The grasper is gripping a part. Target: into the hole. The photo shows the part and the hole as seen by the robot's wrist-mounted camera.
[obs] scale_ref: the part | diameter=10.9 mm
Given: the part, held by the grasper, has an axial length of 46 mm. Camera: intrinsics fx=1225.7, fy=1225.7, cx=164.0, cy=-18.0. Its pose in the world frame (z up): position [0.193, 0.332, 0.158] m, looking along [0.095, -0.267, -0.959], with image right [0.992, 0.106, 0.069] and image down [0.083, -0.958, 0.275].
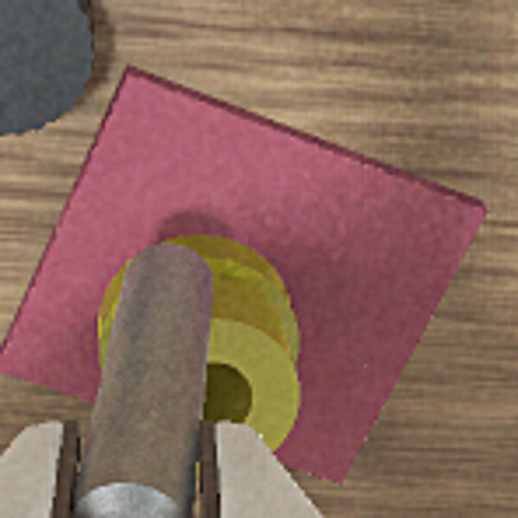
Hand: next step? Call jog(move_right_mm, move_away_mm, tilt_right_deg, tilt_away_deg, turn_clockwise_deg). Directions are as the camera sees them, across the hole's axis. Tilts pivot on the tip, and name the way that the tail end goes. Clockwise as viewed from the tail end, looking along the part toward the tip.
jog(2.4, 19.4, 9, 1, 0)

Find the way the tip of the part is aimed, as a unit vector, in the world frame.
[0.15, 0.02, -0.99]

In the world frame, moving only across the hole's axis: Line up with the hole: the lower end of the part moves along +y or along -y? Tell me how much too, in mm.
-y, 18.2 mm

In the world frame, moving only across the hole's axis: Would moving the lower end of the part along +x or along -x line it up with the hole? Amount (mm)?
+x, 7.1 mm

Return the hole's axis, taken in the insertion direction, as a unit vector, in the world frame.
[0.00, 0.00, -1.00]
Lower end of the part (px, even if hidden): (169, 277)
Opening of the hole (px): (208, 400)
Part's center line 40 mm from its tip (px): (134, 501)
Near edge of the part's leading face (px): (165, 248)
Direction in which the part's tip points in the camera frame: [0.08, -0.27, 0.96]
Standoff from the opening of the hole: 2.1 mm
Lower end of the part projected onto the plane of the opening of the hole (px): (168, 269)
